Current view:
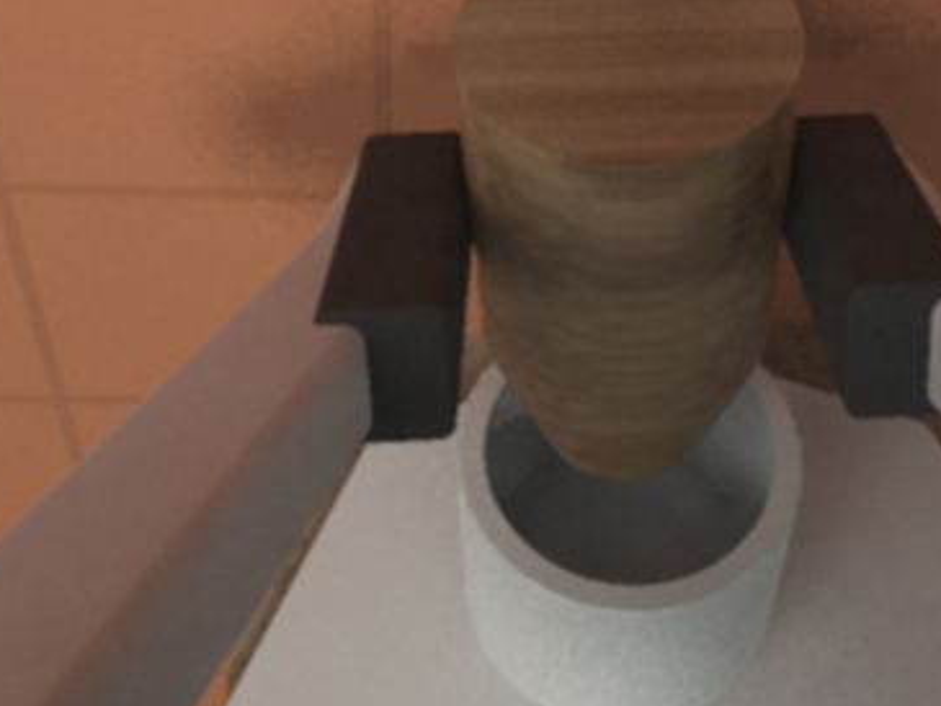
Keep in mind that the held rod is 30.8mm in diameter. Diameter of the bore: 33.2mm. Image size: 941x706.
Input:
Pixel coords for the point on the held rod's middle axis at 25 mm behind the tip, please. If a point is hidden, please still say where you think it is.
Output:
(626, 268)

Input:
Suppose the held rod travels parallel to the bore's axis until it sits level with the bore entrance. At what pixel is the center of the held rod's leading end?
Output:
(625, 404)

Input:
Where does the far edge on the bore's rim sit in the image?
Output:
(639, 324)

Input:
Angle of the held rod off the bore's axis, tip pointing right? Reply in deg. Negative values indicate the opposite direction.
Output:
2

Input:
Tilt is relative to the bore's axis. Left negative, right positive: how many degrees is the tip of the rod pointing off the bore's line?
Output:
2°

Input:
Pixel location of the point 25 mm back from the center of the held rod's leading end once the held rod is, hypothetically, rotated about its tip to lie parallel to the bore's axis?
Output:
(635, 268)

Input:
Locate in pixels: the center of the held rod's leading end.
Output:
(625, 401)

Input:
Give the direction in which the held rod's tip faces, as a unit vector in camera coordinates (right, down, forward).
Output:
[0.01, 0.73, 0.69]

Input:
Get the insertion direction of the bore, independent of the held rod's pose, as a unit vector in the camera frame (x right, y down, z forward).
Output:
[-0.03, 0.73, 0.68]

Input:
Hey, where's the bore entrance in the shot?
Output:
(629, 445)

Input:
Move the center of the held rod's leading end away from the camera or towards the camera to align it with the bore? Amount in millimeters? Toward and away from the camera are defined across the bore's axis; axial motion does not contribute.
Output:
5.3 mm towards

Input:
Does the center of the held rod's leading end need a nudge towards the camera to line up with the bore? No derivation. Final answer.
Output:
Yes

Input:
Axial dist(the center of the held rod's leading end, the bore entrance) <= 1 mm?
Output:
Yes

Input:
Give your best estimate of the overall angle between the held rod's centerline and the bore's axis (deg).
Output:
2
